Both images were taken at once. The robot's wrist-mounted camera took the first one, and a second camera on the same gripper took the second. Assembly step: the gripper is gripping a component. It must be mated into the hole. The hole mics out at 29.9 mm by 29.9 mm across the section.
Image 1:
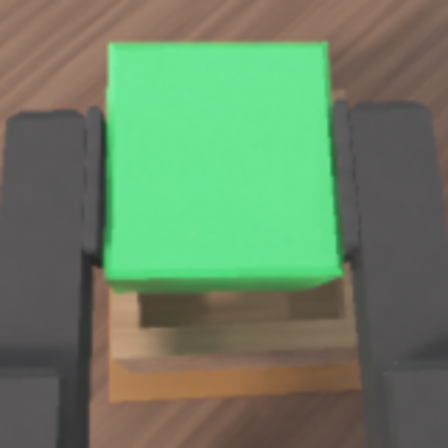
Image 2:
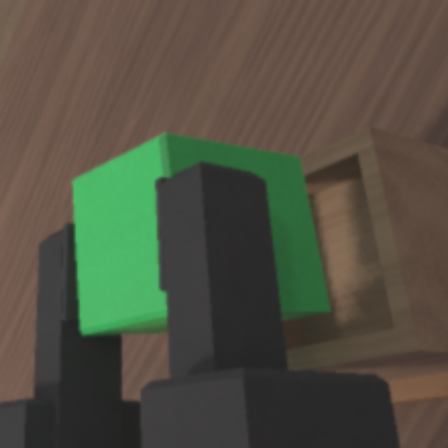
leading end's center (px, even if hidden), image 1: (207, 193)
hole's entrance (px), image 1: (235, 216)
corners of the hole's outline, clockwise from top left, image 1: (135, 123), (324, 113), (346, 318), (138, 328)
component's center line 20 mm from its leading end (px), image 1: (215, 171)
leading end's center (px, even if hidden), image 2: (262, 246)
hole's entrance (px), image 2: (311, 255)
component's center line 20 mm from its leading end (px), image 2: (179, 240)
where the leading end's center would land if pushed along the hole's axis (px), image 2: (294, 251)
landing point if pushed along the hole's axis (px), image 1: (208, 206)
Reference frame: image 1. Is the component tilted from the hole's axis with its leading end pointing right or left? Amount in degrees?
left, 4°
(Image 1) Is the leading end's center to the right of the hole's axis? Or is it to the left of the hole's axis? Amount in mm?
left, 4.0 mm
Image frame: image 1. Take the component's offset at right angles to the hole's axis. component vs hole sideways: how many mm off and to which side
4.0 mm, left
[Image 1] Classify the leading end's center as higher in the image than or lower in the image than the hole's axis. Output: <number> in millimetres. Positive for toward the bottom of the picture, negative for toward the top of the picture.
-1.5
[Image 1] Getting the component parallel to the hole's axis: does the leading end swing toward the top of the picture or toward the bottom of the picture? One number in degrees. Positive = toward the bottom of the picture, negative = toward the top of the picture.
5
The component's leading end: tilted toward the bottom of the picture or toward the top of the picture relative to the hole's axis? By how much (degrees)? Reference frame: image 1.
up, 5°
